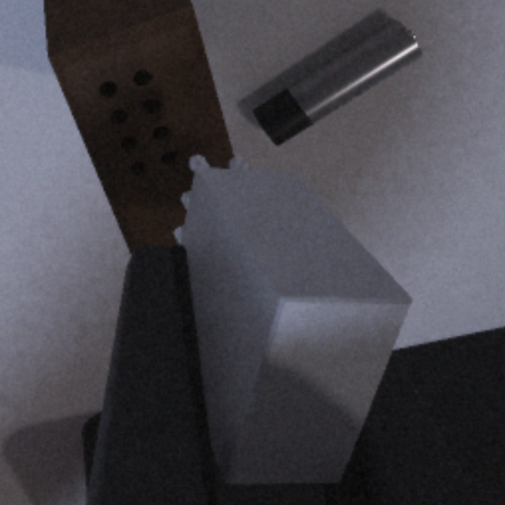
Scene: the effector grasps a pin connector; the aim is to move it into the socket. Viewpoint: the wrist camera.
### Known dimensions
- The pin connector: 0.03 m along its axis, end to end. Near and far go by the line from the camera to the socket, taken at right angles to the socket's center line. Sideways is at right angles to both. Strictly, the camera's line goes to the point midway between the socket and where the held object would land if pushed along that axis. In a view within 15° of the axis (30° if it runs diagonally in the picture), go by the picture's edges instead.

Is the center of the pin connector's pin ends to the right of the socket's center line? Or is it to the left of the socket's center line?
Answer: right
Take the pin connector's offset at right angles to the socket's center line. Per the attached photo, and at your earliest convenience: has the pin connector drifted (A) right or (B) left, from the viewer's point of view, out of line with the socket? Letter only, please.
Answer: A
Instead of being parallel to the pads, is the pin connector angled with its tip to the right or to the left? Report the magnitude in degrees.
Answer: 4° left
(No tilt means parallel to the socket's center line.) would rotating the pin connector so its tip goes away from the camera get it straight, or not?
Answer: no
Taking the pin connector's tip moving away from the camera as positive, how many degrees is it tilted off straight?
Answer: 6°
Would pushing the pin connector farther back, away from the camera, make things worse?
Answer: Yes
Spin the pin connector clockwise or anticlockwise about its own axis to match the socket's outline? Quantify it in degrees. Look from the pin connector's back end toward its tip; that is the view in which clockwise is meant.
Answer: 27° anticlockwise
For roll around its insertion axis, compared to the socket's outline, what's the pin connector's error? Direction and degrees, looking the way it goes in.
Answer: Clockwise 27°
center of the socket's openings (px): [140, 126]
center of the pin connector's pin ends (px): [204, 216]
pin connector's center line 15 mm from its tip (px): [249, 291]
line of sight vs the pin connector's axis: 37°
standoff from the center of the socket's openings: 20 mm
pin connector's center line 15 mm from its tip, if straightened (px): [237, 306]
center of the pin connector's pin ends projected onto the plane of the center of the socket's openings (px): [174, 133]
